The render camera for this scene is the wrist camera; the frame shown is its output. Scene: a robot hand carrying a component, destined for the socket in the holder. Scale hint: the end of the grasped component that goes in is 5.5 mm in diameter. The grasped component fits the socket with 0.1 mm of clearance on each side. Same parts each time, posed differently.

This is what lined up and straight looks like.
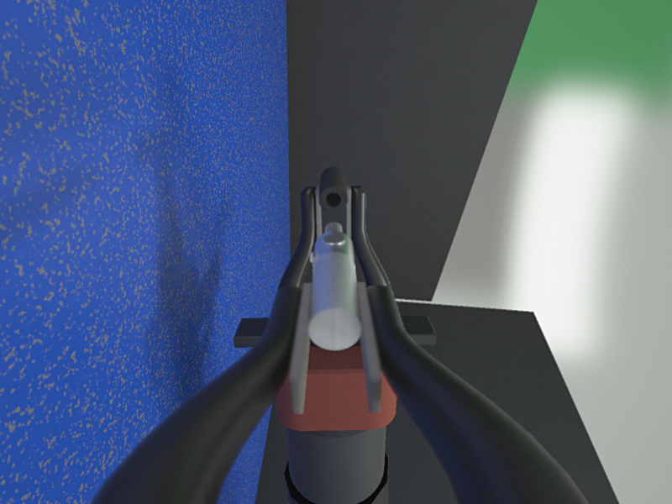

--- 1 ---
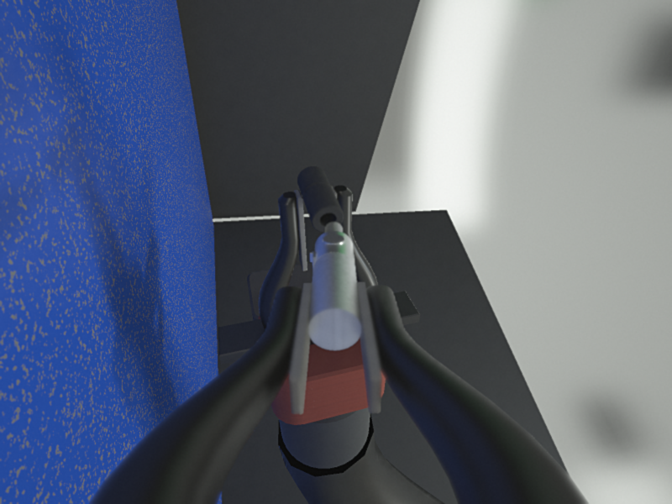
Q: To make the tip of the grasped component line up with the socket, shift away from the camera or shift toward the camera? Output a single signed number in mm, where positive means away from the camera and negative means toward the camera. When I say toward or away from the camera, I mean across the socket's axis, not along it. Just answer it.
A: 1.8
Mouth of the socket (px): [328, 219]

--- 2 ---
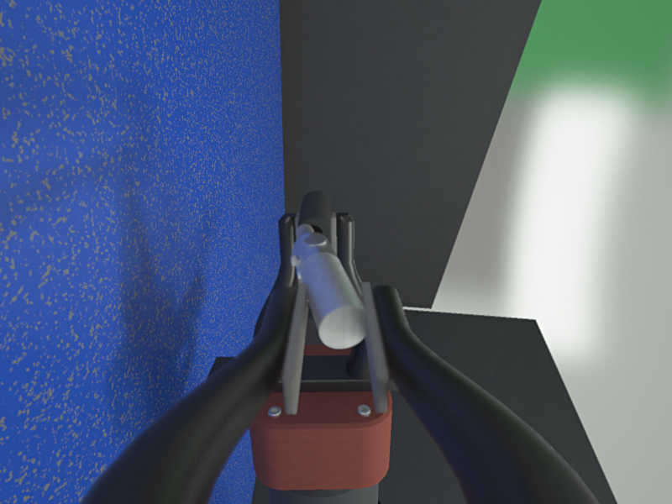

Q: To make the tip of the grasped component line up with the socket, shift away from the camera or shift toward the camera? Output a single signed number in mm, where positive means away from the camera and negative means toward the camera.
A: 1.1

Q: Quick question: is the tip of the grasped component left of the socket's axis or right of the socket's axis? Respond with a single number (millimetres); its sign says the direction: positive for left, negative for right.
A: 3.0
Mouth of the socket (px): [313, 233]

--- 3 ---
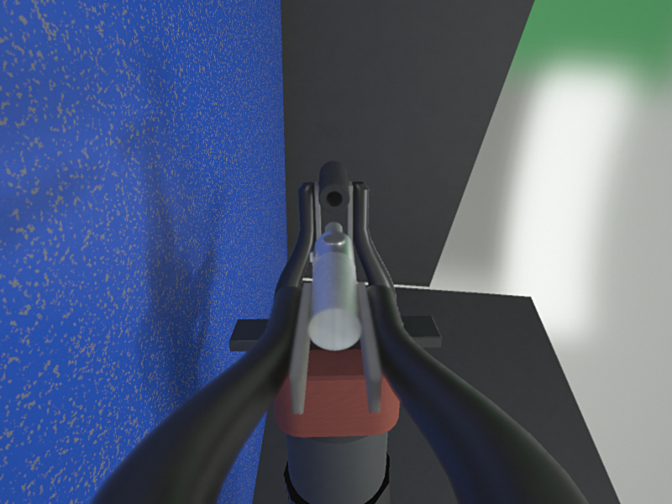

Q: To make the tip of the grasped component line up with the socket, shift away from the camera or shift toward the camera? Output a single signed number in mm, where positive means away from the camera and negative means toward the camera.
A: -3.3

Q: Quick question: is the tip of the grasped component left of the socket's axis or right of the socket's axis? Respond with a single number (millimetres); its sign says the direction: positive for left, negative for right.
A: 0.5
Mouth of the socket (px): [334, 199]
